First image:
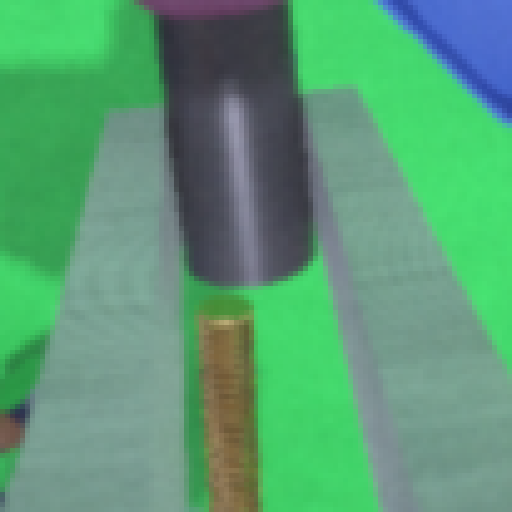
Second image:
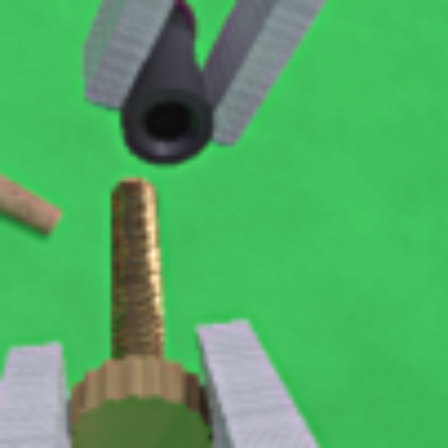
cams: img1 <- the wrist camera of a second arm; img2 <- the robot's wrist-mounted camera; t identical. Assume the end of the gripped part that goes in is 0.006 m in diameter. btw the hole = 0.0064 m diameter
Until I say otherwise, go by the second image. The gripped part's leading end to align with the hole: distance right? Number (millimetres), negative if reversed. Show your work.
Leading end at (133, 194), hole at (168, 128)
Gap along the axis ≈ 8.7 mm
Pushed straight in, it lands at (128, 156)
Its miss has a component of 44.4 px left
Scale that way ≈ 7.51 px/mm
Offset = 44.4 / 7.51 = 5.9 mm
Answer: 5.9

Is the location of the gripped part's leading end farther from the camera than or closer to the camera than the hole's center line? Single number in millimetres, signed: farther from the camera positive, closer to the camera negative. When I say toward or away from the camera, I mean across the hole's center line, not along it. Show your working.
The second image: leading end at (133, 194), hole at (168, 128)
The first image: leading end at (224, 307), hole at (251, 256)
Let g be the gap along the axis, d the offset away from the second image's camera, and s the offset to the right in the second image
s ≈ -5.9 mm
In the second image it looks 7.4 mm out along the axis: 0.55 g + 0.83 d + 0.03 s = 7.4
In the first image it looks 5.0 mm out along the axis: 0.89 g - 0.39 d + 0.25 s = 5.0
Solving: g = 8.7 mm, d = 3.3 mm
Answer: 3.3

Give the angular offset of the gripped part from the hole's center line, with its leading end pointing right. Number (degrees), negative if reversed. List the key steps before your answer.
Leading end at (133, 194)
30 mm back along its center line: (138, 360)
If it were straight, that would be at (158, 359)
The difference has a component of 20.5 px left
At about 9.45 px/mm, that's 20.5 / 9.45 = 2.2 mm
Its rear end leans asin(2.2 / 30) = 4° that way, so its leading end points right
Answer: 4

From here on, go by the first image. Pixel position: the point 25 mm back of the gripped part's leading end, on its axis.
(234, 490)

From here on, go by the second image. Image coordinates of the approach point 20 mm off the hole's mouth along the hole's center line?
(187, 219)

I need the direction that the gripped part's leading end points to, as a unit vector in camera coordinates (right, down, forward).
[-0.03, -0.43, 0.90]

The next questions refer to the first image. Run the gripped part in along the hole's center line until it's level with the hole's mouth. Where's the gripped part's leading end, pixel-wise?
(215, 233)
